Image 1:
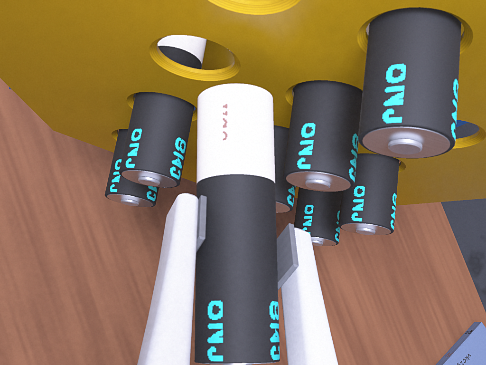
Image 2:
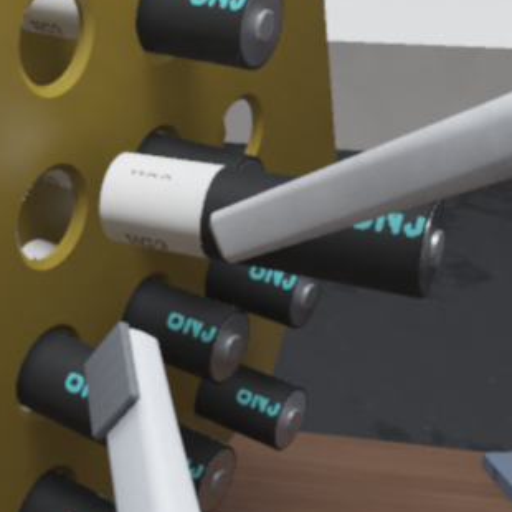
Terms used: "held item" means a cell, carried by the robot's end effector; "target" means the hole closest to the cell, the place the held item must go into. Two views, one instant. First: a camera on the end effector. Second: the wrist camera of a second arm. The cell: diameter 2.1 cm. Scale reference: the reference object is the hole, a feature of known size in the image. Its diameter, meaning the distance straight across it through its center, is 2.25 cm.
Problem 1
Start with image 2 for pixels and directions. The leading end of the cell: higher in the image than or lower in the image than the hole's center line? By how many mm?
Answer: Higher, 9.3 mm
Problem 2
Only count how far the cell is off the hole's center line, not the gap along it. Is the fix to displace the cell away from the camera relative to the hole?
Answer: No
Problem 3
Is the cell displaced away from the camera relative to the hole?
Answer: Yes
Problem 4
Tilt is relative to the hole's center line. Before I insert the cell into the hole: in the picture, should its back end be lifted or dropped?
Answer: Dropped
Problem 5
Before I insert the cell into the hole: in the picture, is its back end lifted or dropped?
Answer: Lifted
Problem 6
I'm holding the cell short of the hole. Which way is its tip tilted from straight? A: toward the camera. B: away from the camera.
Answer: A
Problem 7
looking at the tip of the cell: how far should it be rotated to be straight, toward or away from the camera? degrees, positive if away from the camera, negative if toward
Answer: +6°
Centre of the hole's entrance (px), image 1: (194, 59)
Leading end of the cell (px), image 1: (235, 99)
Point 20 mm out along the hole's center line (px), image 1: (182, 125)
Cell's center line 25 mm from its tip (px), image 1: (235, 185)
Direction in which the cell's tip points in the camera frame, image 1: [-0.01, -0.96, 0.27]
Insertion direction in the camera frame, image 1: [0.15, -0.95, 0.26]
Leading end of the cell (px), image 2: (120, 196)
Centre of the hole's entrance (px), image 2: (53, 217)
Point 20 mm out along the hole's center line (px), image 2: (121, 239)
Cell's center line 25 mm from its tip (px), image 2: (219, 213)
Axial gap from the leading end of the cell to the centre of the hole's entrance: 10.2 mm
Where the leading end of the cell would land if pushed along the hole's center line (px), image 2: (86, 186)
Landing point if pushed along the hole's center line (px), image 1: (240, 66)
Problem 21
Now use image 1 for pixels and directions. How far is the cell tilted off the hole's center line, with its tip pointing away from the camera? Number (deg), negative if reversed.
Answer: 1
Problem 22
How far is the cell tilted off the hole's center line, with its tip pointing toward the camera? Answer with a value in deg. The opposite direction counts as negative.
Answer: -1
